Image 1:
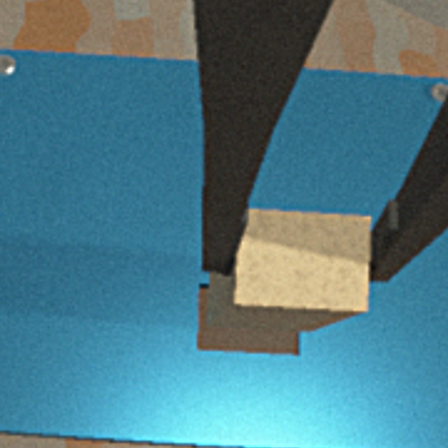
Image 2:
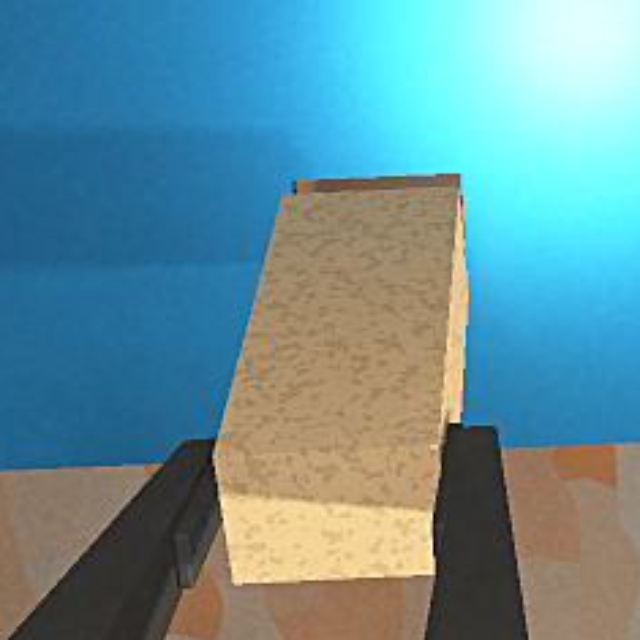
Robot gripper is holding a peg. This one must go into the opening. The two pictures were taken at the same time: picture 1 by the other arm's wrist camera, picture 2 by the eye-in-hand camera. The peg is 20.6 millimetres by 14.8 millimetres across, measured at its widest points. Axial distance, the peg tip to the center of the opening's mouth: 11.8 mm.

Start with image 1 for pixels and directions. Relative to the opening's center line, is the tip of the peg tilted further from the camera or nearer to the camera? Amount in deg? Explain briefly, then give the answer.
Tip at (260, 292)
50 mm back along its center line: (300, 262)
If it were straight, that would be at (299, 151)
The difference has a component of 94.8 px nearer to the camera
At about 5.33 px/mm, that's 94.8 / 5.33 = 17.8 mm
Its tail end leans asin(17.8 / 50) = 21° that way, so its tip points further from the camera
Final answer: 21 deg further
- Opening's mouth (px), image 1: (248, 319)
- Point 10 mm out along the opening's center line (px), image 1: (254, 297)
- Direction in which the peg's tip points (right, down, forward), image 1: [0.01, 0.21, 0.98]
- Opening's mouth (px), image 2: (380, 237)
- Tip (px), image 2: (376, 245)
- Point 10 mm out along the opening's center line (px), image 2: (371, 246)
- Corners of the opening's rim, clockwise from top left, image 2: (292, 180), (461, 173), (467, 293), (300, 300)
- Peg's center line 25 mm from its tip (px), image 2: (359, 357)
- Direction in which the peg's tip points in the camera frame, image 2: [-0.02, -0.46, 0.89]
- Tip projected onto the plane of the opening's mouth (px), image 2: (387, 234)
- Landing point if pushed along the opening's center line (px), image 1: (253, 318)
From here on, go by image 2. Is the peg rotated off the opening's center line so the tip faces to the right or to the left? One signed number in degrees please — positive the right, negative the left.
-1
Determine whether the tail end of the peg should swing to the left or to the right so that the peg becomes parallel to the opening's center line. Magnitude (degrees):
1 deg left
